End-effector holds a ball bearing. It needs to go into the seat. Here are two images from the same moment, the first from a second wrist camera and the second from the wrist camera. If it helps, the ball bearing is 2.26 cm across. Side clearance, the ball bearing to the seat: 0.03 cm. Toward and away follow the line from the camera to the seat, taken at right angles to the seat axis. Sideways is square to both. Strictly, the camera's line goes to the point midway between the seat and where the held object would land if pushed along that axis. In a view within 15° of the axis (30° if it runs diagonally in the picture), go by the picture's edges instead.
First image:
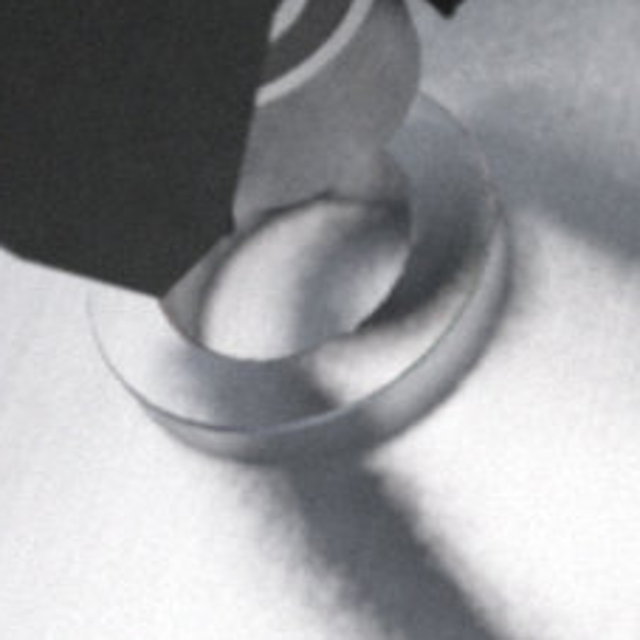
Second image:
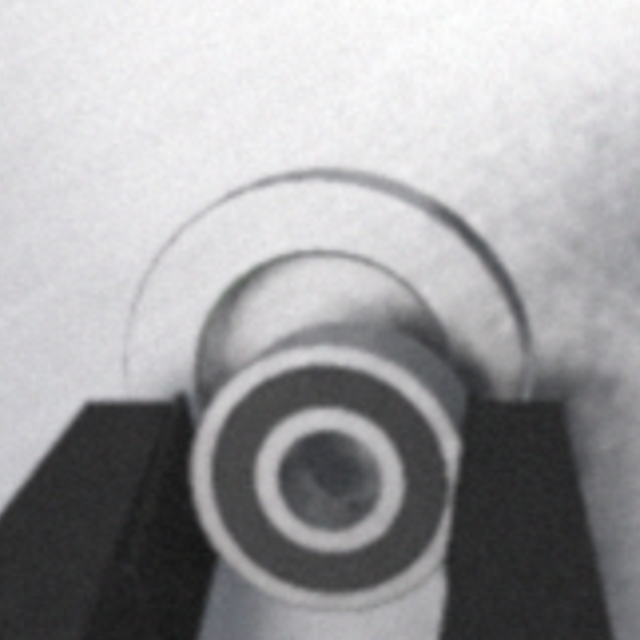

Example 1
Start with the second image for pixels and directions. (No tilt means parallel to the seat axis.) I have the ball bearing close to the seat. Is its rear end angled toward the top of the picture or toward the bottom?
Top

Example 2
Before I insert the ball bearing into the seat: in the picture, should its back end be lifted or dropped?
Dropped

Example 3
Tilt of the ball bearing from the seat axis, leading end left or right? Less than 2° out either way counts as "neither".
neither

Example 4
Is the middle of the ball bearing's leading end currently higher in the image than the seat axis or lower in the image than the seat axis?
lower

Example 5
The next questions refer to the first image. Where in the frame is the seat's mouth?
(280, 239)

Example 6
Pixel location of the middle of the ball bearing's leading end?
(280, 91)

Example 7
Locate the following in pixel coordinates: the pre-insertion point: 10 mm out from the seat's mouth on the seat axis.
(242, 171)

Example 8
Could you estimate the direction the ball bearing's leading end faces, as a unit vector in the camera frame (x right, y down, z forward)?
[0.33, 0.46, 0.82]

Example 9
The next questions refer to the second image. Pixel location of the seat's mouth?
(326, 381)

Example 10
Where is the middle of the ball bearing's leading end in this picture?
(351, 451)

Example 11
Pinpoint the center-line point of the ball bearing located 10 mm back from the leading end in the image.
(329, 480)

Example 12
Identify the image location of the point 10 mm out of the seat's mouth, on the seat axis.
(304, 407)

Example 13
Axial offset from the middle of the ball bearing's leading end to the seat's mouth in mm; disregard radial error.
16.2 mm

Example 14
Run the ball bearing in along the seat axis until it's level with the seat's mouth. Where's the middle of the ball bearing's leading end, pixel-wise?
(382, 405)

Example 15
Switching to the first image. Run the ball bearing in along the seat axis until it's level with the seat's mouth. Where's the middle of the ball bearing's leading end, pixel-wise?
(338, 211)
